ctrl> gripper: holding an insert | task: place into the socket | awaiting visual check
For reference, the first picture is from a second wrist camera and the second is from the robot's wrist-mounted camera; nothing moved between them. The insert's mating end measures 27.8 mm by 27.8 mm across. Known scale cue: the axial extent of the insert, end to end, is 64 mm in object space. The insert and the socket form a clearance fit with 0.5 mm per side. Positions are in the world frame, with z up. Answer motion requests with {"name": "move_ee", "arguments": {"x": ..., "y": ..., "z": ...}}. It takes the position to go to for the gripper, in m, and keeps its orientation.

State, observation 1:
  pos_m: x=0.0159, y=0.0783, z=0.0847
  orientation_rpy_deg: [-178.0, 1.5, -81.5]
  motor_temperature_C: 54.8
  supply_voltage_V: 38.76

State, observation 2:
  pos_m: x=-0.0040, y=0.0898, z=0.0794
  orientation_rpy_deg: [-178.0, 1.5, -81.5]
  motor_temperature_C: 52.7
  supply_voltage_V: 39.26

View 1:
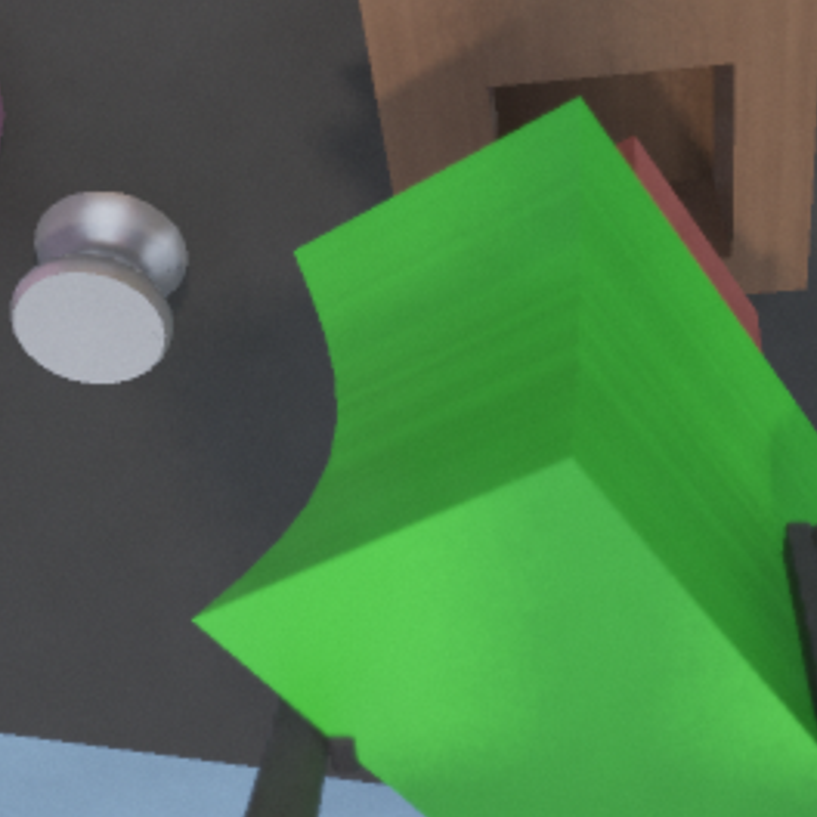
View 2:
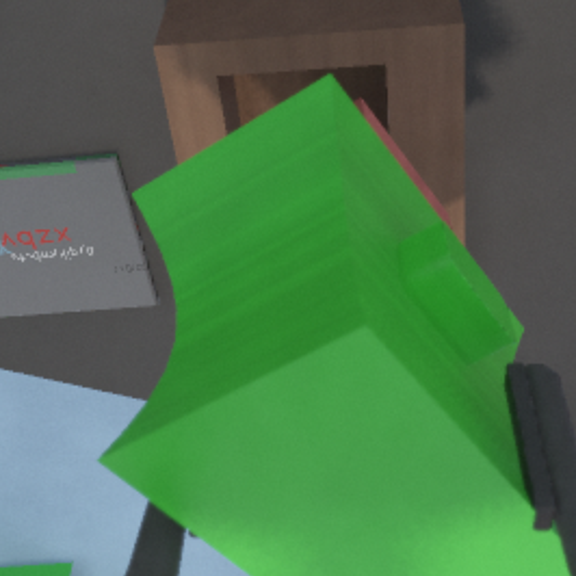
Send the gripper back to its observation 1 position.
{"name": "move_ee", "arguments": {"x": 0.0159, "y": 0.0783, "z": 0.0847}}

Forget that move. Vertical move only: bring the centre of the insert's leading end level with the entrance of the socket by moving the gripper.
{"name": "move_ee", "arguments": {"x": -0.0040, "y": 0.0898, "z": 0.0619}}
